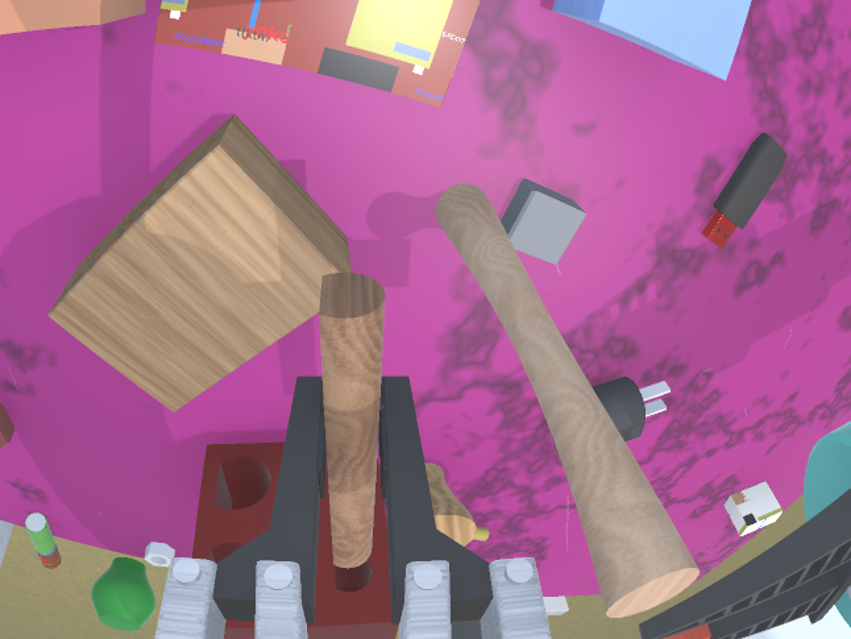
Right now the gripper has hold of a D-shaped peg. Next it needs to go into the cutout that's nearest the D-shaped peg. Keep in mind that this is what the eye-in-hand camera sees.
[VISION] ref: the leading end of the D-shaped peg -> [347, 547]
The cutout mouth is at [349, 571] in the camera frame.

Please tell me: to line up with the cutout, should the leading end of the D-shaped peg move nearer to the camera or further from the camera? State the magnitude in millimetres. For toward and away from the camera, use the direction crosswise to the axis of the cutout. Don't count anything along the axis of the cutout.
further, 5 mm
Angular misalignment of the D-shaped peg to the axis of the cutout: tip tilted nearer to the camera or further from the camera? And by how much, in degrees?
further, 0.3°
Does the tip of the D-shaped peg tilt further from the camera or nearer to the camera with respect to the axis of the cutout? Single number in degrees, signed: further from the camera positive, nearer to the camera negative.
0.3
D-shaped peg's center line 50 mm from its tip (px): [346, 445]
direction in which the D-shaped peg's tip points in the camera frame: [0.00, 0.78, 0.63]
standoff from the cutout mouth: 27 mm
